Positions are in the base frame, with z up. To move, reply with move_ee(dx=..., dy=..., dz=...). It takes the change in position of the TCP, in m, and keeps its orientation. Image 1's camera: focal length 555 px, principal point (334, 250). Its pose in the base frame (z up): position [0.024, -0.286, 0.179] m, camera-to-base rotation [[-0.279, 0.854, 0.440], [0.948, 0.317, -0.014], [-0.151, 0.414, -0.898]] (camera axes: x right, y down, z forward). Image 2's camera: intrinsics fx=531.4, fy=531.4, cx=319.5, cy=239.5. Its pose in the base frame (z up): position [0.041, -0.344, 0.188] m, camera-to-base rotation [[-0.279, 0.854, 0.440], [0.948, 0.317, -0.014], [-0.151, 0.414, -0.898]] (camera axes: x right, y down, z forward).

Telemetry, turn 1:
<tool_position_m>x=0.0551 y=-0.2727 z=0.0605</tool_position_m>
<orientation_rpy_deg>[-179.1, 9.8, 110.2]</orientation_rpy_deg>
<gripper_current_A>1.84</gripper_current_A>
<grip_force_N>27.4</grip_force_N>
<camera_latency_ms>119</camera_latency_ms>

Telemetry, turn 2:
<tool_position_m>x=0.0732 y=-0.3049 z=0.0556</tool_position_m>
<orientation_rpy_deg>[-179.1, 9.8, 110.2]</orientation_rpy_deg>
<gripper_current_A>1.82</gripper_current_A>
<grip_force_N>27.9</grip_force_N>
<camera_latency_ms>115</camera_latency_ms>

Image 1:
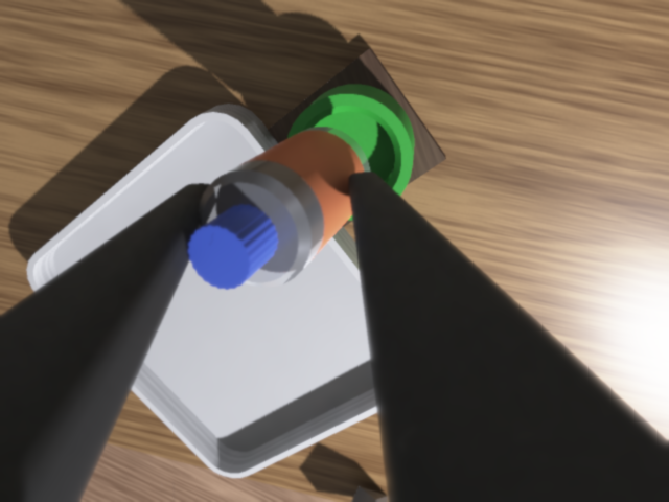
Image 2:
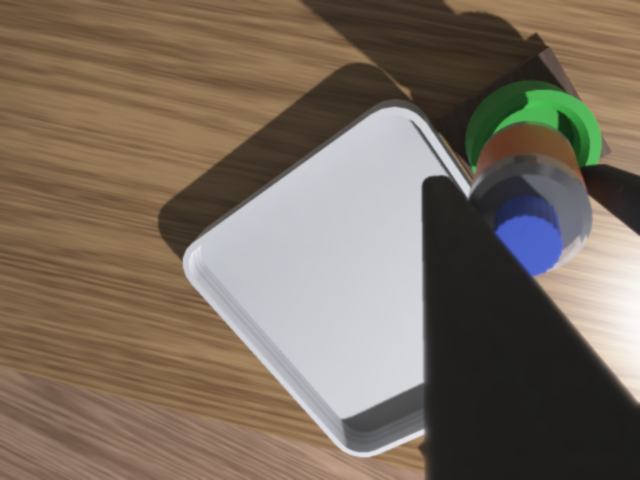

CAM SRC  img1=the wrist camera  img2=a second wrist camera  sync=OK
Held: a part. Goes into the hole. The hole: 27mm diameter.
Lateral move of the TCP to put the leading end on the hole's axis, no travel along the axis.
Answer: move_ee(dx=-0.0022, dy=0.0040, dz=0.0000)
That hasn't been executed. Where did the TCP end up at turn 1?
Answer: x=0.0551 y=-0.2727 z=0.0605
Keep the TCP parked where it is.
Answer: move_ee(dx=0.0000, dy=0.0000, dz=0.0000)
